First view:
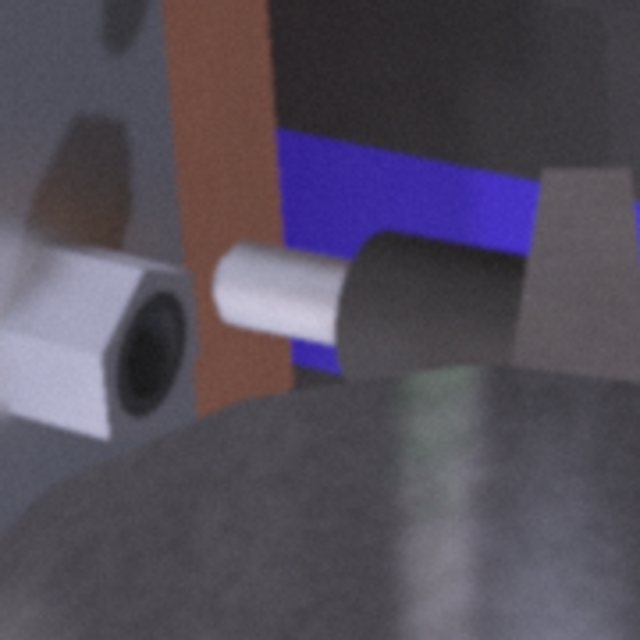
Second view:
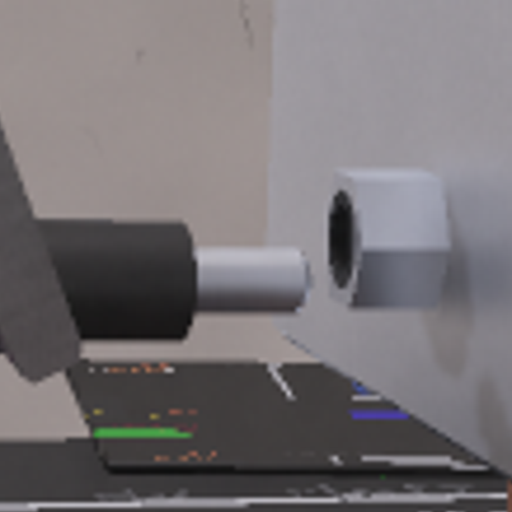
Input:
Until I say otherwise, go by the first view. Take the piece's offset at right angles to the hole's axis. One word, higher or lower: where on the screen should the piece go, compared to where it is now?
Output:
lower
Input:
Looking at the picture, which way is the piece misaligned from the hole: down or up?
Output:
Up
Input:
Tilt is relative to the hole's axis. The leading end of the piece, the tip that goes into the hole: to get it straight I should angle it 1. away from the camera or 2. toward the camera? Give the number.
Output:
2
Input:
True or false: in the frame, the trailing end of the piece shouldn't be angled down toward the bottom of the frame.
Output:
False
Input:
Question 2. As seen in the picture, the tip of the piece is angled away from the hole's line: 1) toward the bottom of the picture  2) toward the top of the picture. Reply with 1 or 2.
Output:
1
